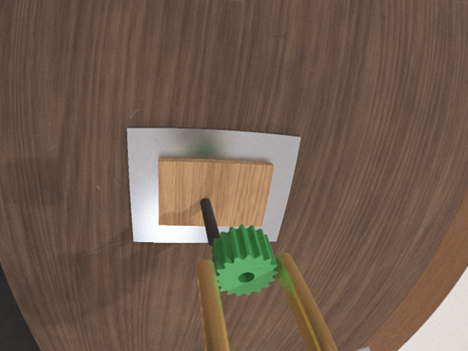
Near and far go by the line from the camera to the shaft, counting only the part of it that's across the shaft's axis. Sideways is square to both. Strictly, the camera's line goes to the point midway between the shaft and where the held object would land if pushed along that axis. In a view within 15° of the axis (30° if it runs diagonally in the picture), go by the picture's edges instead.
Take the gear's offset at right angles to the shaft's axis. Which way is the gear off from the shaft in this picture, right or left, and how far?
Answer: Right, 13.8 mm
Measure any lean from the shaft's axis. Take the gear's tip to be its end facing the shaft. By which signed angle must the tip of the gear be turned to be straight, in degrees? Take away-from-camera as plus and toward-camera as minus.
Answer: +4°
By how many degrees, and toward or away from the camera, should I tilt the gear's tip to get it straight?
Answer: 4 degrees, away from the camera.
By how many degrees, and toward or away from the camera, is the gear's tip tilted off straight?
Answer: 4 degrees, toward the camera.
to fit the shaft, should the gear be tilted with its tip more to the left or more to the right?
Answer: left
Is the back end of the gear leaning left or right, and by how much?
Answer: Left, 5°
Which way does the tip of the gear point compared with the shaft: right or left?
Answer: Right
